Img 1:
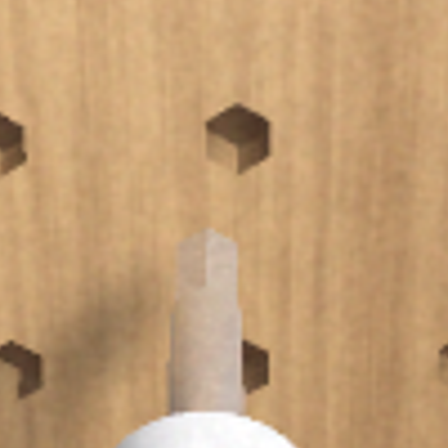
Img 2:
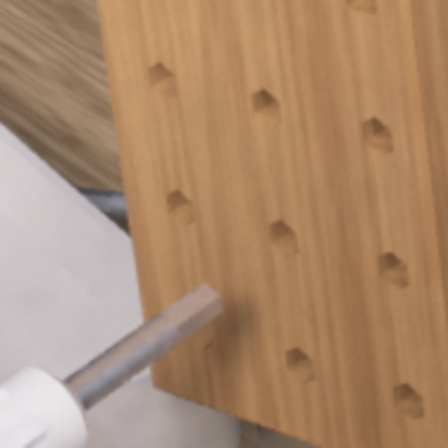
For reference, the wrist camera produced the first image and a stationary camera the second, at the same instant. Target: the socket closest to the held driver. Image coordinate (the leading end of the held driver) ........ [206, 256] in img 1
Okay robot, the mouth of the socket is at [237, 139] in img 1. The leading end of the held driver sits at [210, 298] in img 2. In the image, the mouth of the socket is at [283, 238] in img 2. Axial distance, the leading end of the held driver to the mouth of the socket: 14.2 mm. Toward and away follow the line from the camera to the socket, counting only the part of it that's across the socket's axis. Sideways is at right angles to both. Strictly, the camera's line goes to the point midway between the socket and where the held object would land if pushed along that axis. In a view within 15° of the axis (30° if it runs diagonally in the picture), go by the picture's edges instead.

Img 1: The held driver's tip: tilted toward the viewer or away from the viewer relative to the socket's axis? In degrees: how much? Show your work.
Tip at [206, 256]
20 mm back along its center line: [205, 389]
If it were straight, that would be at [204, 374]
The difference has a component of 14.7 px away from the viewer
At about 12.52 px/mm, that's 14.7 / 12.52 = 1.2 mm
Its tail end leans asin(1.2 / 20) = 3° that way, so its tip points toward the viewer
So: Toward, 3 degrees

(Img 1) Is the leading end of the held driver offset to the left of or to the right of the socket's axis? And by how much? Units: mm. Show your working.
Tip at [206, 256], socket at [237, 139]
Gap along the axis ≈ 14.2 mm
Pushed straight in, it lands at [208, 186]
Its miss has a component of 29.2 px to the left
Scale that way ≈ 11.79 px/mm
Offset = 29.2 / 11.79 = 2.5 mm
So: Left, 2.5 mm

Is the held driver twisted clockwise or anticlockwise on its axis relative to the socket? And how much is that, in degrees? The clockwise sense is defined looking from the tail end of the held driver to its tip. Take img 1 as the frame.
Clockwise, 2 degrees

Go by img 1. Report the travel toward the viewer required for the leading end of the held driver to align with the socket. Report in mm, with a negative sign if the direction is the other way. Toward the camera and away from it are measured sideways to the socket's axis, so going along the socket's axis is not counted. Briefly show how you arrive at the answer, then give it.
Img 1: tip at [206, 256], socket at [237, 139]
Img 2: tip at [210, 298], socket at [283, 238]
Let g be the gap along the axis, d the offset away from img 1's camera, and s the offset to the right in img 1
s ≈ -2.5 mm
In img 1 it looks 8.9 mm out along the axis: 0.36 g + 0.93 d + 0.02 s = 8.9
In img 2 it looks 13.7 mm out along the axis: 0.76 g + 0.39 d - 0.52 s = 13.7
Solving: g = 14.2 mm, d = 4.1 mm
So: 4.1
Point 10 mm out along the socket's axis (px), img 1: [238, 186]
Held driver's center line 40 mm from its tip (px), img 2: [23, 432]
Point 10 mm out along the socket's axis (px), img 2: [239, 266]
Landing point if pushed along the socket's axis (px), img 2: [273, 259]
